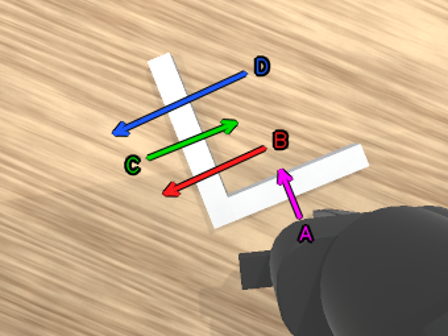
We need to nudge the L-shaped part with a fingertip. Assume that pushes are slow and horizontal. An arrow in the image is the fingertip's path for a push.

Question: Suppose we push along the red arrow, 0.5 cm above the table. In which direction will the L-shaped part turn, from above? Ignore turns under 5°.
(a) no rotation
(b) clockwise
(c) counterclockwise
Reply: a
